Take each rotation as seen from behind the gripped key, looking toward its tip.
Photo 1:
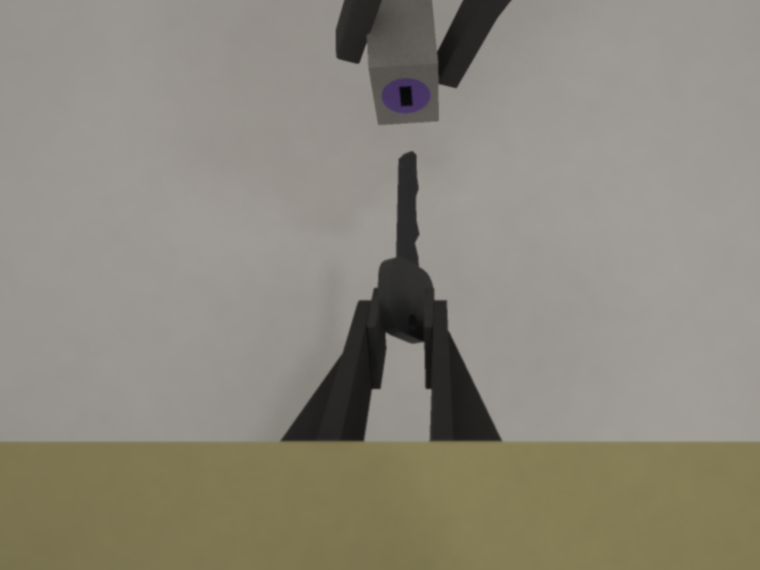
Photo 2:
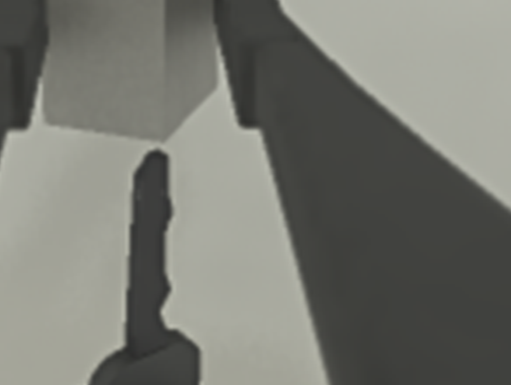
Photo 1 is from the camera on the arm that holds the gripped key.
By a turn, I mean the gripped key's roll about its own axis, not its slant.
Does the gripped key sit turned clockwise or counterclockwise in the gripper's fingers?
Counterclockwise
